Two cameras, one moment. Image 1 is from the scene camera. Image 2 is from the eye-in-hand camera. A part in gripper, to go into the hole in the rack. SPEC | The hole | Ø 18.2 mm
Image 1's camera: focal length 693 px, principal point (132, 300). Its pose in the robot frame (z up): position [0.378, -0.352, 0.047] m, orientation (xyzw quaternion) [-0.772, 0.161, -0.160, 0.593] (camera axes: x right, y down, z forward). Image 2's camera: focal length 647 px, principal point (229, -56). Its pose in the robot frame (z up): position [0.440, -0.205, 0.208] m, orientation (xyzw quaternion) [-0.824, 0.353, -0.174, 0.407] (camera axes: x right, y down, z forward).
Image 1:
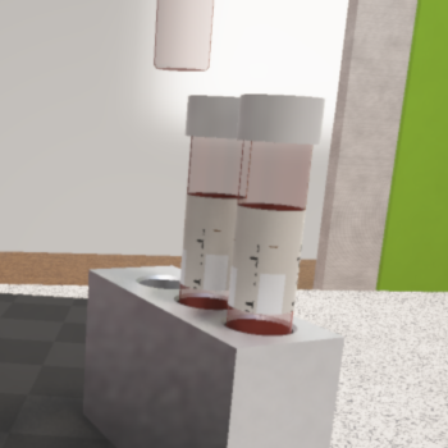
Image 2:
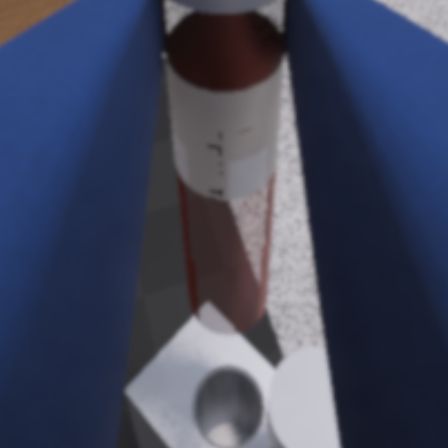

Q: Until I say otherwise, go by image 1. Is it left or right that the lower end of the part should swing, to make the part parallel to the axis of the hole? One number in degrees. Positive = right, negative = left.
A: 0
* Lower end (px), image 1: (181, 69)
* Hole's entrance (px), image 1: (166, 282)
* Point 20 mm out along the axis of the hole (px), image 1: (170, 220)
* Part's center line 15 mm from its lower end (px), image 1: (184, 16)
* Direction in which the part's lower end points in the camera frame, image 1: [-0.05, 0.97, 0.25]
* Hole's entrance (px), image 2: (228, 405)
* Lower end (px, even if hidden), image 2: (228, 294)
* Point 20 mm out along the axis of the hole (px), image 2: (228, 377)
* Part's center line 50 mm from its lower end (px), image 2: (226, 157)
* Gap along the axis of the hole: 65.8 mm
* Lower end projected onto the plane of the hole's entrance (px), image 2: (228, 405)
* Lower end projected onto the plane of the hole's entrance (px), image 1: (166, 282)
